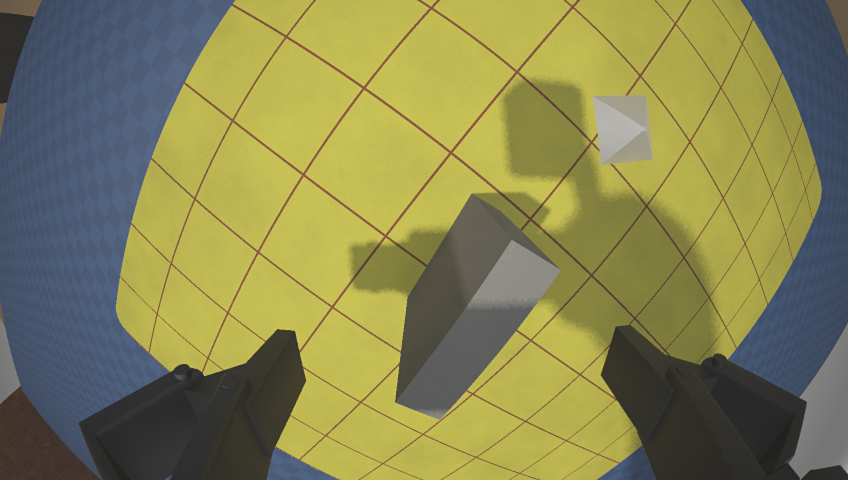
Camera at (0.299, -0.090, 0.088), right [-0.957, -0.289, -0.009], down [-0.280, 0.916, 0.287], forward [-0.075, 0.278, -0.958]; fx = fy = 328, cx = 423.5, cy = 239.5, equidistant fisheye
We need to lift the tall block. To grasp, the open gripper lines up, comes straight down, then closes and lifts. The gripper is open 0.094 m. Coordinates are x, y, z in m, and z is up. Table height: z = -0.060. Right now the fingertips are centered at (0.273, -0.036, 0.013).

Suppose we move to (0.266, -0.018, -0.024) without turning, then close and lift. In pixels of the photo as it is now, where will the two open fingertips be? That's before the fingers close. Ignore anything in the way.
(341, 343) and (562, 340)

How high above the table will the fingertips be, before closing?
0.036 m

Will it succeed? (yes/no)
yes

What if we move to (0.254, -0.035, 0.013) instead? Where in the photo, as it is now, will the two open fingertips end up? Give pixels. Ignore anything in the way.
(360, 379) and (644, 361)

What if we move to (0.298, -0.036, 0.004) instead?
(241, 315) and (533, 323)

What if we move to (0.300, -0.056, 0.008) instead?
(233, 265) and (559, 269)

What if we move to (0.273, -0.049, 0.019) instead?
(298, 333) and (637, 325)
